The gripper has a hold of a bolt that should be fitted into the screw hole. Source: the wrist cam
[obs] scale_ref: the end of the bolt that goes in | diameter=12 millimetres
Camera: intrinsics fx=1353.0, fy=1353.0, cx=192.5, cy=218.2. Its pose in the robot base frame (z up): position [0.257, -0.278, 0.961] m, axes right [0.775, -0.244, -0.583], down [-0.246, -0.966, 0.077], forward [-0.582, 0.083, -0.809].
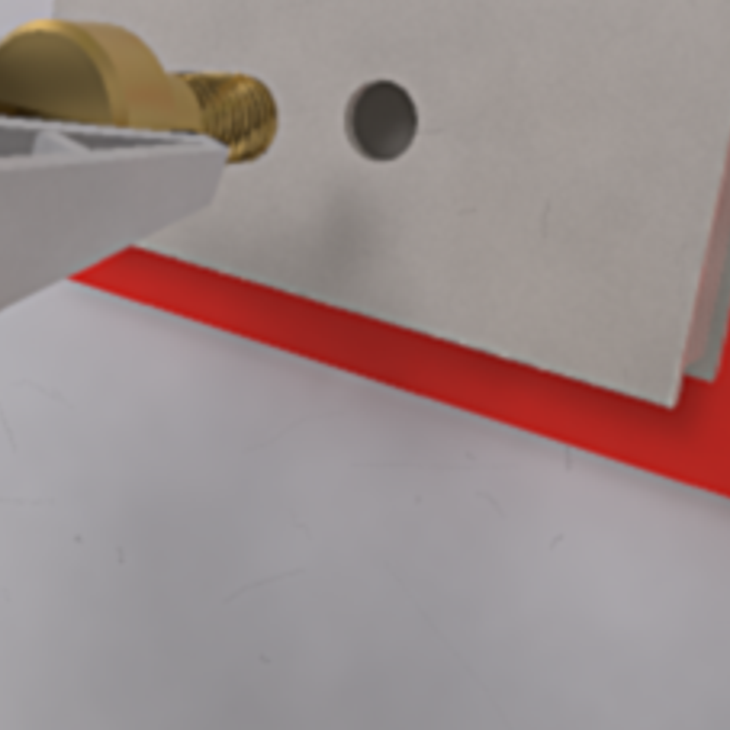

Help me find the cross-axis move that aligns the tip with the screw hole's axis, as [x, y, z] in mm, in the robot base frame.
[-1.6, -0.7, 0.0]
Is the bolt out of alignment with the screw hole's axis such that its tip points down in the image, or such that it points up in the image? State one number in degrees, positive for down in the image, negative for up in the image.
0
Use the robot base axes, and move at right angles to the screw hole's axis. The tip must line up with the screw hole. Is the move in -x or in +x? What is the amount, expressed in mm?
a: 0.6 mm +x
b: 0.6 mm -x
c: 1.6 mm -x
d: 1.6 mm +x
c
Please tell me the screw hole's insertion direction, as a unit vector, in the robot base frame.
[0.00, 0.00, -1.00]
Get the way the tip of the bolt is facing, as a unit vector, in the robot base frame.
[0.00, 0.00, -1.00]
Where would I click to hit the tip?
(242, 118)
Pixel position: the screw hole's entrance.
(380, 120)
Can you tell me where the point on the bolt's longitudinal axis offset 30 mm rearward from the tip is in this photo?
(97, 122)
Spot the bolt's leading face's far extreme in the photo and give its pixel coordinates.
(207, 119)
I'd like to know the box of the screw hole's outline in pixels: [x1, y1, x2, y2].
[343, 79, 417, 162]
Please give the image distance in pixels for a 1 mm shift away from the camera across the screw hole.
5.7
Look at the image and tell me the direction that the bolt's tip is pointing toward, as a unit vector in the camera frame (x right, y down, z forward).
[0.58, -0.08, 0.81]
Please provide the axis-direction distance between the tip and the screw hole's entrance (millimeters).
40.9 mm
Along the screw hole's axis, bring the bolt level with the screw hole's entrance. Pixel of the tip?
(387, 113)
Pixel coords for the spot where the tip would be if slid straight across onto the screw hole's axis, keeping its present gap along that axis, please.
(234, 126)
